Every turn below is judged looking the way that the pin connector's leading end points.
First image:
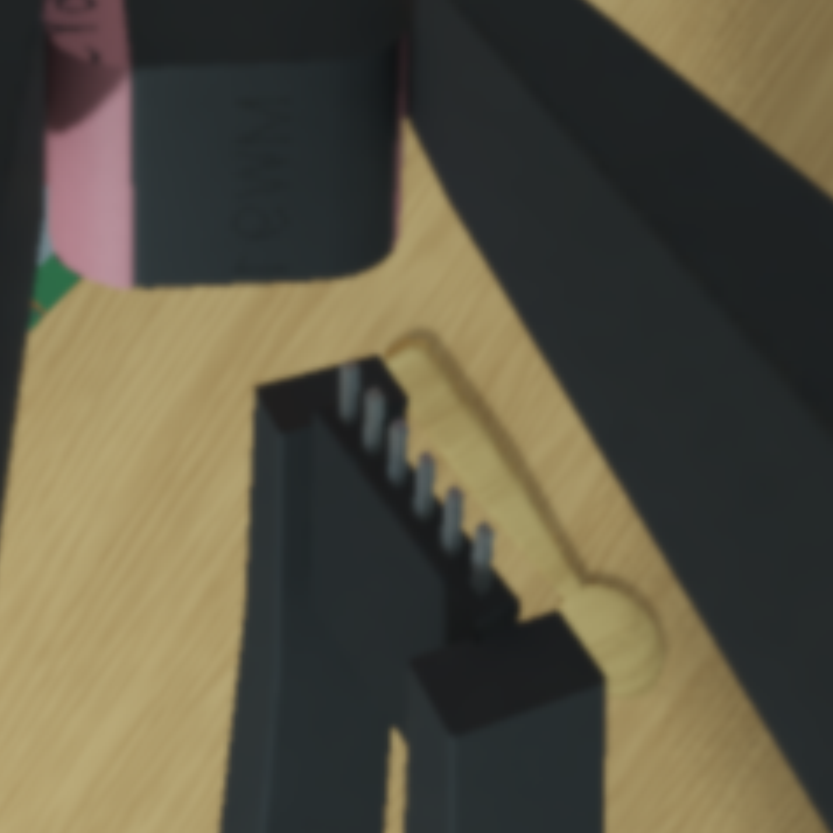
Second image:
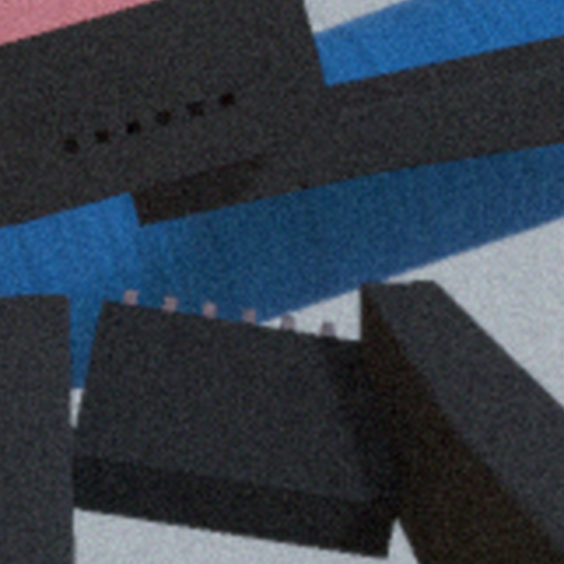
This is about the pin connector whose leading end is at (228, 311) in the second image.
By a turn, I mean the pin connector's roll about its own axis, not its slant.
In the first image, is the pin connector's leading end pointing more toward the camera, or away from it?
toward
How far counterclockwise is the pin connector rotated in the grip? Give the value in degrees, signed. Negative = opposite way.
-9
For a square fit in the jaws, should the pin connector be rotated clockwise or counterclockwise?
counterclockwise
